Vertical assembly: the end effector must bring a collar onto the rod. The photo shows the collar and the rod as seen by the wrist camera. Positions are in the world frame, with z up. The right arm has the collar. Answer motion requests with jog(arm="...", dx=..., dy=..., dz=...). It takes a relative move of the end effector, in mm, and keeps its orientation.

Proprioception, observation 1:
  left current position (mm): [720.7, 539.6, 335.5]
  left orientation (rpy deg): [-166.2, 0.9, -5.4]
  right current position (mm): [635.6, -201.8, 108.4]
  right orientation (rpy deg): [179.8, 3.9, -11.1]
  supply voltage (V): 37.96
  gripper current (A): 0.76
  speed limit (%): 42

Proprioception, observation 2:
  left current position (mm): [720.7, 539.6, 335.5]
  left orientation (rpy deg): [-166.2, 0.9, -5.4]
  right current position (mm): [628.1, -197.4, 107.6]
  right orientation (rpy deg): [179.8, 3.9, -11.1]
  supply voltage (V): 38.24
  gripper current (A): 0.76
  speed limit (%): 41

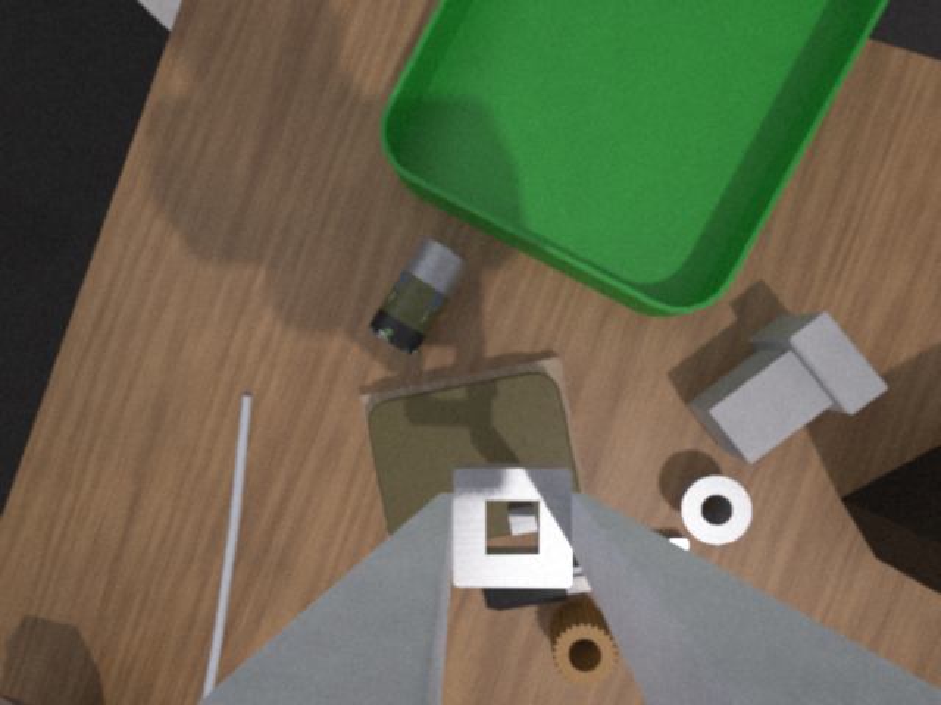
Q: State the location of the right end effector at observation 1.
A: [635.6, -201.8, 108.4]

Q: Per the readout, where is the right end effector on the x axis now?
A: 628.1 mm

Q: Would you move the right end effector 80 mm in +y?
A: jog(arm="right", dx=0.0, dy=80.0, dz=0.0)
